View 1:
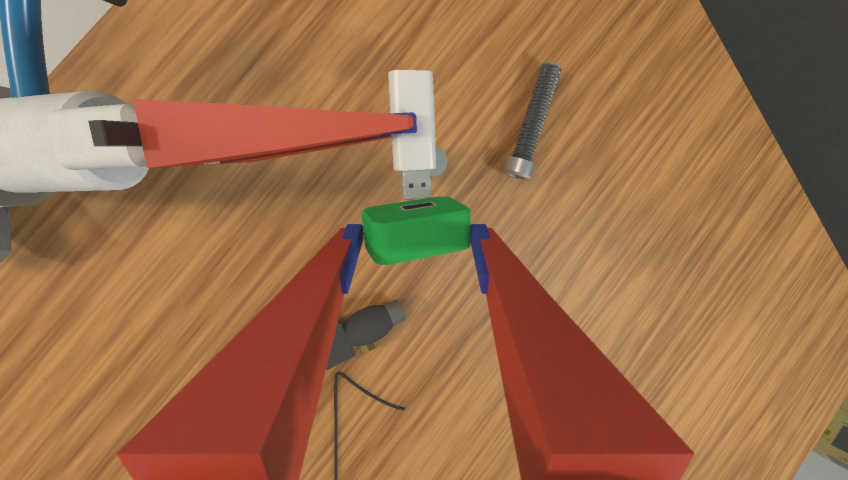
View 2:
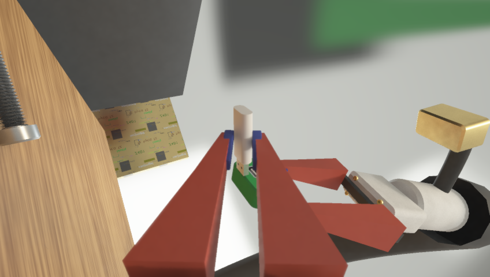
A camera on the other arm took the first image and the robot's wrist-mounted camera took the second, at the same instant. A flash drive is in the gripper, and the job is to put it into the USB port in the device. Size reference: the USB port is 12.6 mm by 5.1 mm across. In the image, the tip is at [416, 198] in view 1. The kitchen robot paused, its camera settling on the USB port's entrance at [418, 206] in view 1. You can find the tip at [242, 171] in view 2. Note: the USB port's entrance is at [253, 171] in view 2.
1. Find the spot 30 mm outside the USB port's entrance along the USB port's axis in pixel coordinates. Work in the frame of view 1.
[413, 129]

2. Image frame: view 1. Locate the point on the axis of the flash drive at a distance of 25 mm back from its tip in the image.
[413, 138]

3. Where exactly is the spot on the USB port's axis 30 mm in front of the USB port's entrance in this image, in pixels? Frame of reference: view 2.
[261, 138]

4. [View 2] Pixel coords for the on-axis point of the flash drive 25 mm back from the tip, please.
[242, 143]

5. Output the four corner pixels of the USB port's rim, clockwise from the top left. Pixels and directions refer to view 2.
[246, 167], [252, 166], [260, 175], [255, 177]

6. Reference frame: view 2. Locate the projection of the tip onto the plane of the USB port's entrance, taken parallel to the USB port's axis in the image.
[242, 171]

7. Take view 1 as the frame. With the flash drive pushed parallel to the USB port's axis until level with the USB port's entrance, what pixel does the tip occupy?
[416, 199]

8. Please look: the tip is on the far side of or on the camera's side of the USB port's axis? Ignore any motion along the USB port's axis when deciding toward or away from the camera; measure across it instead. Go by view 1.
Far side

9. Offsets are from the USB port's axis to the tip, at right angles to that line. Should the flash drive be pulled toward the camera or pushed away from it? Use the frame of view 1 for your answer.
pulled

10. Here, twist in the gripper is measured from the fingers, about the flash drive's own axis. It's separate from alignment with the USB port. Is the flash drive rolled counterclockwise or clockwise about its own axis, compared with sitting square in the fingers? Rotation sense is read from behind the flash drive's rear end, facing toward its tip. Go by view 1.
Counterclockwise

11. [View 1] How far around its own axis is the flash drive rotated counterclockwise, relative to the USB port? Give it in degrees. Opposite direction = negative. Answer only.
-3

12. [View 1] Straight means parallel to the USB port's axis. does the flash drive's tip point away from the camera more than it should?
no

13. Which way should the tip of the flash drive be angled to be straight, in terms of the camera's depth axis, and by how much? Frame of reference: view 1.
Away from the camera, 9°

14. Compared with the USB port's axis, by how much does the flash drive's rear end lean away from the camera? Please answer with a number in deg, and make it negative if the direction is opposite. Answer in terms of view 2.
-2

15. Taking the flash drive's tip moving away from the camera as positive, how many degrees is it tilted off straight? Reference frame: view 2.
2°

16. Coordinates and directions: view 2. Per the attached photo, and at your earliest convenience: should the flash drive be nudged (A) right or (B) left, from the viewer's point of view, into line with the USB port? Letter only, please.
A

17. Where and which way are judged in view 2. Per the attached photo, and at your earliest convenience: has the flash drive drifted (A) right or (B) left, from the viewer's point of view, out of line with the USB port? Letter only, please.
B
